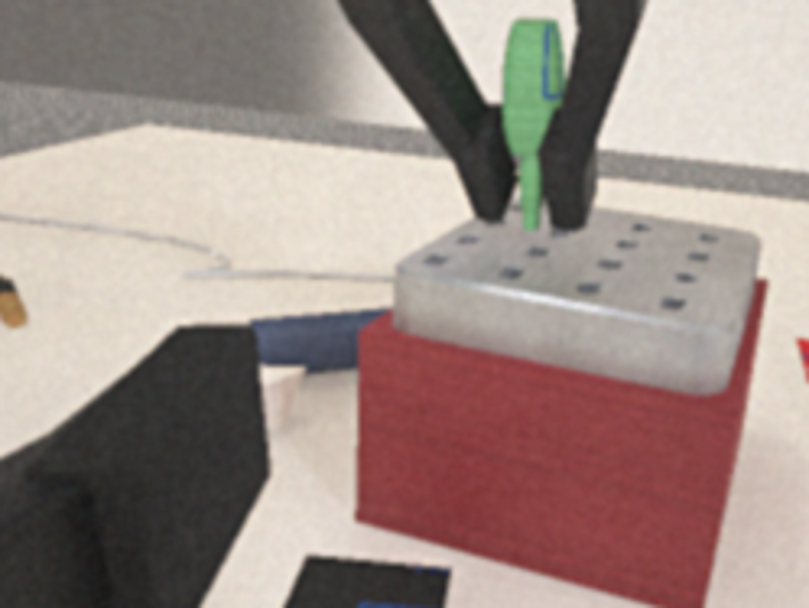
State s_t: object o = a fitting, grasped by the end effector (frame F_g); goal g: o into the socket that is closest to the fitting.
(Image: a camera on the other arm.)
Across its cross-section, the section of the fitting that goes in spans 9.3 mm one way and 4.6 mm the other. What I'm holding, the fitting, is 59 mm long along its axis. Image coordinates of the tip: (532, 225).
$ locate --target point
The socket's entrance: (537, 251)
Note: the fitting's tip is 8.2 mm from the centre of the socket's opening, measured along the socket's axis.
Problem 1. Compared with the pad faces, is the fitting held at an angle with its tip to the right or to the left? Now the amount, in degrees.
0°

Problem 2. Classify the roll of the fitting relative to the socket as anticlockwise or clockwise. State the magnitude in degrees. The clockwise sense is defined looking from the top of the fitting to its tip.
Hard to tell from this view: probably between 18° clockwise and 31° anticlockwise. I'd look again from closer, or from another side.

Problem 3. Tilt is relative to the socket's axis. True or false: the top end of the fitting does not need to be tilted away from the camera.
False

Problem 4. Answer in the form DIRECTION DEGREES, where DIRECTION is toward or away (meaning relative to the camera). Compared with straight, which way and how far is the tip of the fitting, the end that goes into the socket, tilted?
away 5

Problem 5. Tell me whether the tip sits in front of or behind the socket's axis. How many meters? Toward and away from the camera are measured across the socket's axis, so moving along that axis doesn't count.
Hard to tell from this view: probably between 0.0100 m in front and 0.0050 m behind. I'd look again from closer, or from another side.

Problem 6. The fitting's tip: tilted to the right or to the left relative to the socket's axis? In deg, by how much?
4° right

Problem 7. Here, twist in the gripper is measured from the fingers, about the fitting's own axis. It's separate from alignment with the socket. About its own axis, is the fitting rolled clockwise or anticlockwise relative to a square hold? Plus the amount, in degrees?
Can't tell exactly from this view: somewhere between 1° anticlockwise and 50° anticlockwise. A closer look or another angle would help.
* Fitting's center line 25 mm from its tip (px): (533, 144)
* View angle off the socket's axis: 73°
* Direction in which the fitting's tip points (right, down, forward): [0.00, 0.92, 0.39]
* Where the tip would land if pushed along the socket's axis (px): (530, 251)
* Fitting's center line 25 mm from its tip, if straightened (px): (539, 142)
